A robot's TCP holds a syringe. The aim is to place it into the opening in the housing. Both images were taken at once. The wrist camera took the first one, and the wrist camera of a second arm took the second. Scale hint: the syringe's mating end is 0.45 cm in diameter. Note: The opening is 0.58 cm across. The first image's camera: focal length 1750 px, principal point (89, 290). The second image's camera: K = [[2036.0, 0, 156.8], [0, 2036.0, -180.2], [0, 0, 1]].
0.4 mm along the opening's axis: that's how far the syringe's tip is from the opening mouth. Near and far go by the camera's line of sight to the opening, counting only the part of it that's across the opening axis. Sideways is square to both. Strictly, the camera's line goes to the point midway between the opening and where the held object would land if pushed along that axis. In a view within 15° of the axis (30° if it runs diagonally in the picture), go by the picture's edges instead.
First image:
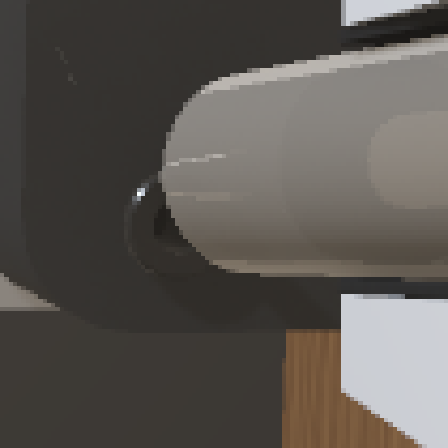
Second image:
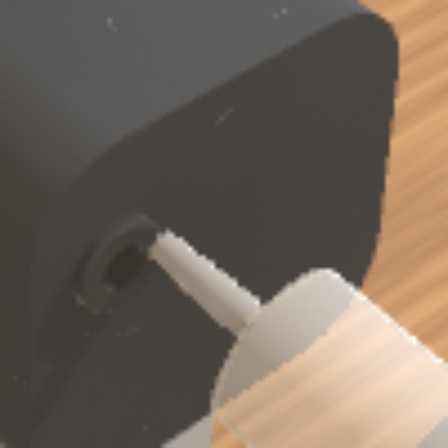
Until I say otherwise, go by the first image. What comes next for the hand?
Swing the syringe's rear end 6 deg down in the image and 8 deg towards the camera, pivoting on its tip. Shift the syringe 4.5 mm down in the image and 1.6 mm away from the camera. Then guide it straight in.
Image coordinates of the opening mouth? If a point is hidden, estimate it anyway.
(180, 225)
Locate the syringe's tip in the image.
(175, 179)
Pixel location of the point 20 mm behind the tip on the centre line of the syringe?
(272, 172)
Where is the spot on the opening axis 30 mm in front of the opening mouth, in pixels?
(285, 251)
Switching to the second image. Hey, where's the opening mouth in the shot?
(124, 268)
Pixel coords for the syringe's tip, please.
(160, 244)
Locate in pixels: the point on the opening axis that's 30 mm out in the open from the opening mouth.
(326, 442)
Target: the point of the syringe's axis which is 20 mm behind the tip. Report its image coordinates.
(300, 365)
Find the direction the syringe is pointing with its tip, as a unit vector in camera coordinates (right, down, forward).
[-0.71, -0.51, 0.49]
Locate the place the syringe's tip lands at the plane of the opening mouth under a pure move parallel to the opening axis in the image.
(158, 242)
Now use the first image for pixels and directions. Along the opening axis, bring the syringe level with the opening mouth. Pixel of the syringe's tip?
(174, 179)
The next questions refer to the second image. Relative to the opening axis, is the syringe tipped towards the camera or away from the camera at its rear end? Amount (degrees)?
10 deg away
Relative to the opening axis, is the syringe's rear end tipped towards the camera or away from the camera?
away
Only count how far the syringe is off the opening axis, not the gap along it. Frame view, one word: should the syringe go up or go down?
down
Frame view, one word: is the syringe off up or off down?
up
